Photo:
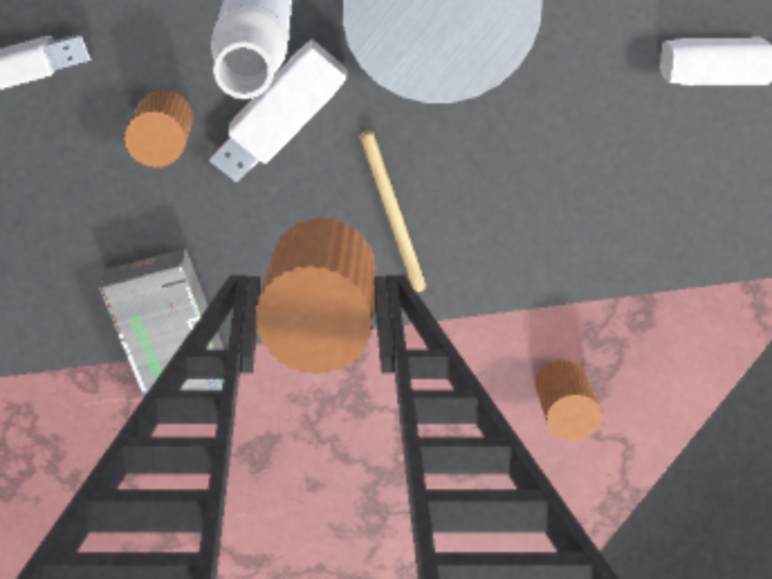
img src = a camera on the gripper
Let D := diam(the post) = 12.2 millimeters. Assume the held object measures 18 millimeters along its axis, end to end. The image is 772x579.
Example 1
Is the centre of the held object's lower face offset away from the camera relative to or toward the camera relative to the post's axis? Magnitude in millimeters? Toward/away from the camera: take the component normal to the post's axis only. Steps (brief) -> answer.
Leading end at (323, 266), post at (243, 70)
Gap along the axis ≈ 32.6 mm
Pushed straight on, it lands at (322, 178)
Its miss has a component of 101.5 px away from the camera
Scale that way ≈ 4.52 px/mm
Offset = 101.5 / 4.52 = 22.5 mm
Answer: Away, 22.5 mm

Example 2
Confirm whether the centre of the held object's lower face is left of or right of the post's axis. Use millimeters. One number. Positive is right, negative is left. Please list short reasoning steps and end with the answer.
Leading end at (323, 266), post at (243, 70)
Gap along the axis ≈ 32.6 mm
Pushed straight on, it lands at (322, 178)
Its miss has a component of 87.6 px right
Scale that way ≈ 4.9 px/mm
Offset = 87.6 / 4.9 = 17.9 mm
Answer: +17.9

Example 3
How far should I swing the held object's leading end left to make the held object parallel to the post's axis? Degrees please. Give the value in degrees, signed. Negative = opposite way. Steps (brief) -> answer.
Leading end at (323, 266)
10 mm back along its center line: (318, 296)
If it were straight, that would be at (323, 300)
The difference has a component of 6.2 px left
At about 6.1 px/mm, that's 6.2 / 6.1 = 1.0 mm
Its tail end leans asin(1.0 / 10) = 6° that way, so its leading end points right
Answer: +6

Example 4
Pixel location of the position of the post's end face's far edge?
(241, 98)

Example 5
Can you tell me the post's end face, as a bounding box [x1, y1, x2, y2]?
[213, 42, 273, 98]

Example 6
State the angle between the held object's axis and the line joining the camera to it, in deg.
28°

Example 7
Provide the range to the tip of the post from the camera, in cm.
18.9 cm

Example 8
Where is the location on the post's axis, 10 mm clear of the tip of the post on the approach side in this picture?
(239, 89)

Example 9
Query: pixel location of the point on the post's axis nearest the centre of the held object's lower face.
(228, 140)
